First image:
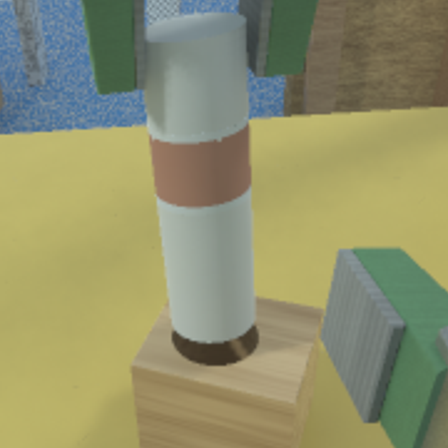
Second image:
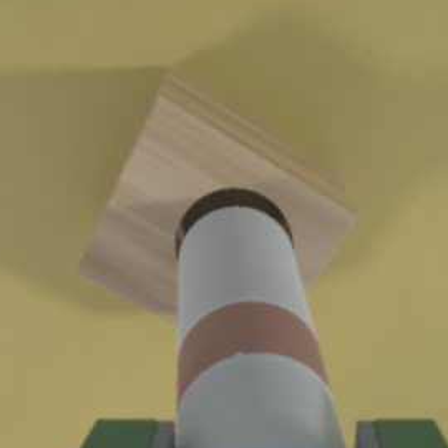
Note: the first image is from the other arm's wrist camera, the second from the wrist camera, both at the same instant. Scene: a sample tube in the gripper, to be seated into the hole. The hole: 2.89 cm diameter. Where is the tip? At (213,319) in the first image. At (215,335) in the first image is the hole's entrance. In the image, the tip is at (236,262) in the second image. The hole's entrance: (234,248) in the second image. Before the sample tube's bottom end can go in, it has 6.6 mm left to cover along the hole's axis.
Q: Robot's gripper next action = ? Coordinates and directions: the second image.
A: Swing the sample tube's back end 2° left and 4° towards the camera, pivoting on its tip. Shift the sample tube 1.1 mm towards the camera. Then guide it straight in.
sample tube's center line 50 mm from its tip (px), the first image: (202,180)
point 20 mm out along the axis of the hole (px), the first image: (214,288)
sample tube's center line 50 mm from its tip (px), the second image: (250,371)
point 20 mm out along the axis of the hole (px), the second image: (235,278)
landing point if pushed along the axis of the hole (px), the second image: (236,253)
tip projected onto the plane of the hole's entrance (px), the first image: (213,334)

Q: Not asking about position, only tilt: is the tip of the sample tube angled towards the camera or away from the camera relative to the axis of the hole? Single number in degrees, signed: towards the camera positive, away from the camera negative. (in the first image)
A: 3

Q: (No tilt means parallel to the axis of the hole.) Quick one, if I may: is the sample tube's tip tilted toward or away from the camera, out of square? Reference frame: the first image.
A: Toward
